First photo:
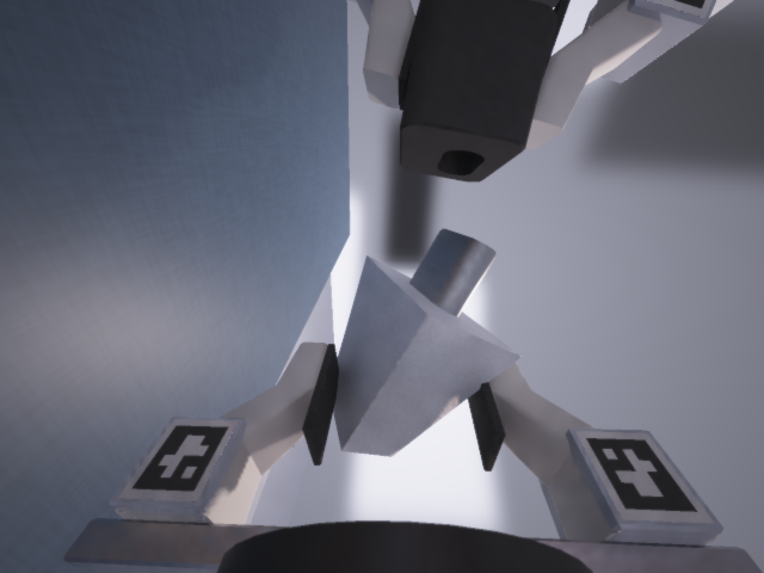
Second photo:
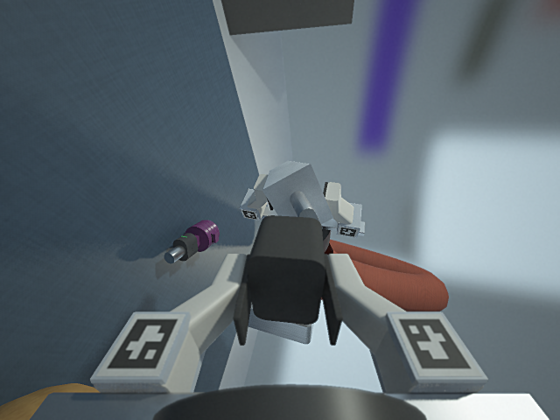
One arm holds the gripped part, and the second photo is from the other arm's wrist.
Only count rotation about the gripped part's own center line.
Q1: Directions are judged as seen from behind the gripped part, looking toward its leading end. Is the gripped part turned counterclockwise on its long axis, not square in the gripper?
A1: no
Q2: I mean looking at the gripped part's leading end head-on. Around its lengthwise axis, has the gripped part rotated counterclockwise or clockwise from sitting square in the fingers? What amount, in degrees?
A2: counterclockwise, 26°
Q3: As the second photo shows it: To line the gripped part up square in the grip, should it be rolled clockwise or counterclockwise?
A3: clockwise
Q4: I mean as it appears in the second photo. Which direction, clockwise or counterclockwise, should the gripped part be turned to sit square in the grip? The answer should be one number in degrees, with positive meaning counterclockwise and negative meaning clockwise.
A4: -26
